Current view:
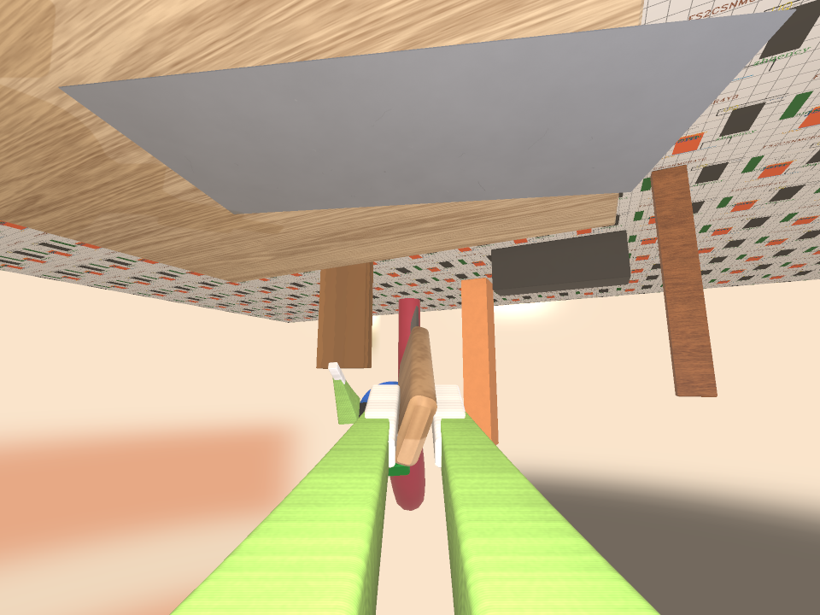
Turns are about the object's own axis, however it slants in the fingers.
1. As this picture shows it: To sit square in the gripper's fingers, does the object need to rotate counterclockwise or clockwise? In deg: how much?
counterclockwise, 18 degrees

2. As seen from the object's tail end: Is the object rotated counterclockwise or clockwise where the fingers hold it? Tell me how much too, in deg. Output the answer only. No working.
clockwise, 18 degrees

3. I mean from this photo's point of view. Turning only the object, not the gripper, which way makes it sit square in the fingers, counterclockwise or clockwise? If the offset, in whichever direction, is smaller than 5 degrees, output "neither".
counterclockwise

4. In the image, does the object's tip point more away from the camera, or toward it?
away

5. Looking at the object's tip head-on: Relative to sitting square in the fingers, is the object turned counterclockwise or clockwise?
counterclockwise
